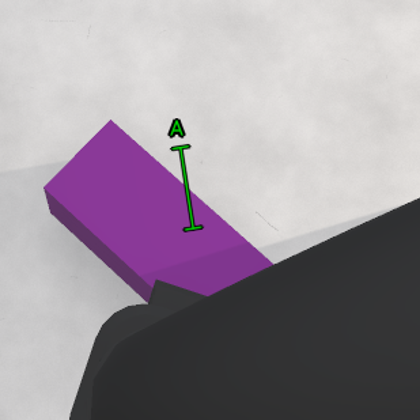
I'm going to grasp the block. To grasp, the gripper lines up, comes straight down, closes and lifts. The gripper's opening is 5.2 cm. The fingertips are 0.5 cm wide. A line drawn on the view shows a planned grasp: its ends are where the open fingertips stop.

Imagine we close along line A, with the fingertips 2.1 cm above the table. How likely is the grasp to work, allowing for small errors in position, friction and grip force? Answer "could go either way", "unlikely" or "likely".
unlikely
